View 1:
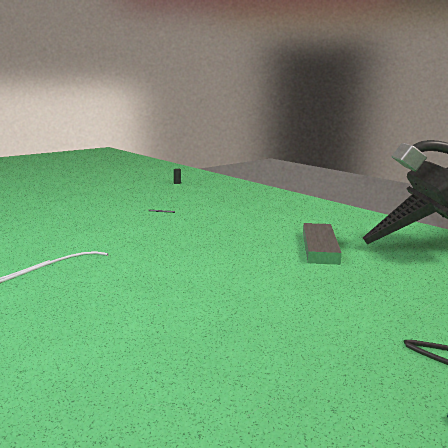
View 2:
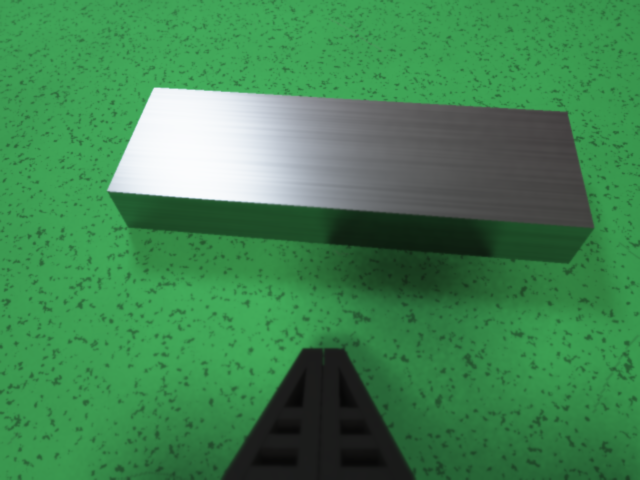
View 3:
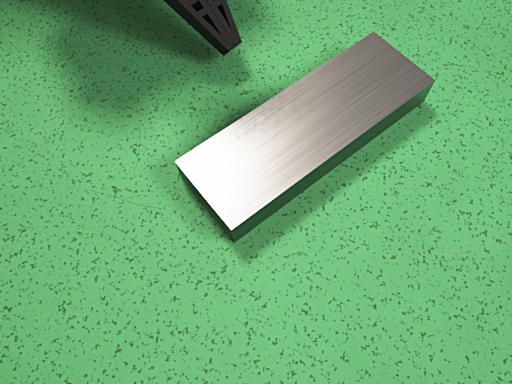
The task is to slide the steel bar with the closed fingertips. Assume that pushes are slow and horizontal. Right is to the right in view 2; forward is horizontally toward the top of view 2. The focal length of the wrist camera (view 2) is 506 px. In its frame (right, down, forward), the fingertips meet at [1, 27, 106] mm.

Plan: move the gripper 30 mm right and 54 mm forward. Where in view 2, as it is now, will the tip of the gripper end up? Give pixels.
[435, 171]

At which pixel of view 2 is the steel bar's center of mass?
[347, 169]

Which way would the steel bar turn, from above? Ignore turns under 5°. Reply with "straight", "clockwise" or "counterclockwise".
counterclockwise
